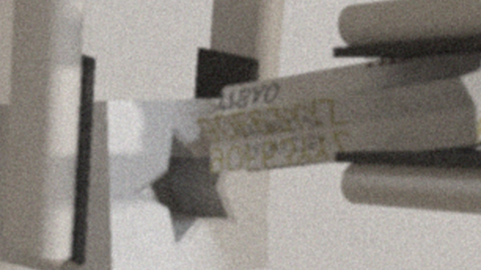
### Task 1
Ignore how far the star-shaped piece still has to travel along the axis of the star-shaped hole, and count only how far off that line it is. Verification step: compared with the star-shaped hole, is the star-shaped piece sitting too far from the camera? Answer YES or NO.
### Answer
YES

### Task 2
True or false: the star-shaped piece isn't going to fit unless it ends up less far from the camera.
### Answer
True

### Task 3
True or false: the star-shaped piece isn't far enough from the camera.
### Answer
False

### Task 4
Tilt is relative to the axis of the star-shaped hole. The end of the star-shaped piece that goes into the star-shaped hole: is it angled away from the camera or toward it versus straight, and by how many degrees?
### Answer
Toward the camera, 11°

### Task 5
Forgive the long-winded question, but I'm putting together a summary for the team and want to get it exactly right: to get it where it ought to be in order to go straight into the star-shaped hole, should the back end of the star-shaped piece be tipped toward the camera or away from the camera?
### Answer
Toward

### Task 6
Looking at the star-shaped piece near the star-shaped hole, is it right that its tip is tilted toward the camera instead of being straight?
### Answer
Yes

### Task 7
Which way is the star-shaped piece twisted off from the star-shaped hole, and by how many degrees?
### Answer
Clockwise, 19°

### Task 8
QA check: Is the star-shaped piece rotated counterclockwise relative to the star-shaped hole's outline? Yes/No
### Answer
No

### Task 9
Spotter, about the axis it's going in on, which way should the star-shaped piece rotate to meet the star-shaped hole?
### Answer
Counterclockwise

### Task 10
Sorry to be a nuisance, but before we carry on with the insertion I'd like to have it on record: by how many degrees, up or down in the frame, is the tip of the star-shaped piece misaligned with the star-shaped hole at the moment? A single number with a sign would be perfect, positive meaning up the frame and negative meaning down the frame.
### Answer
-7°

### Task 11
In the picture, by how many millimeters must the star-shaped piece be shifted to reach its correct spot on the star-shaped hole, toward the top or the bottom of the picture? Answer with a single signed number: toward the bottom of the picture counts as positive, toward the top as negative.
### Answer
+7.8 mm

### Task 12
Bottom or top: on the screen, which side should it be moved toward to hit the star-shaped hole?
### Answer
bottom

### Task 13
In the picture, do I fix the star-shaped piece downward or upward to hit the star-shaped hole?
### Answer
Fix it downward in the picture.
